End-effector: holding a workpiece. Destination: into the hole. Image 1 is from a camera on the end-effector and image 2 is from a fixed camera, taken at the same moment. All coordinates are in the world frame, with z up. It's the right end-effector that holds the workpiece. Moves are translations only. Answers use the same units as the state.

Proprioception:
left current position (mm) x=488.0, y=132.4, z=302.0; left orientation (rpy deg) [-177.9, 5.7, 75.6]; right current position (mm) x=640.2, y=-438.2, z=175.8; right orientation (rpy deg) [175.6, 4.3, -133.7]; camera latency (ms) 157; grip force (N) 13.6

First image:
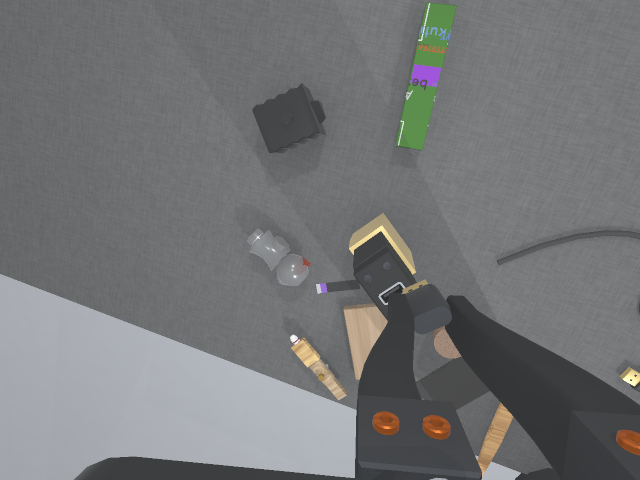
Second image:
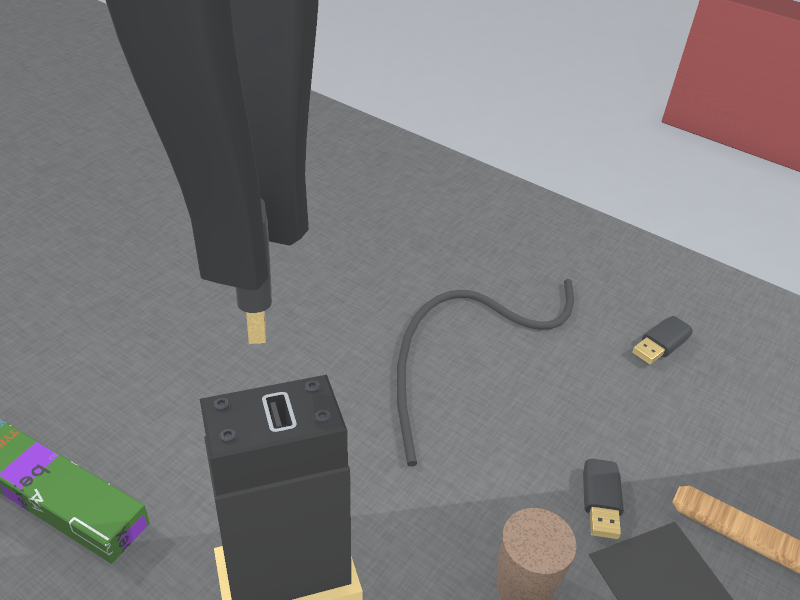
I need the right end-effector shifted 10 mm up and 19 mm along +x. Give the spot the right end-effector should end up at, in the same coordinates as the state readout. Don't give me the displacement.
x=659.2, y=-438.2, z=185.8
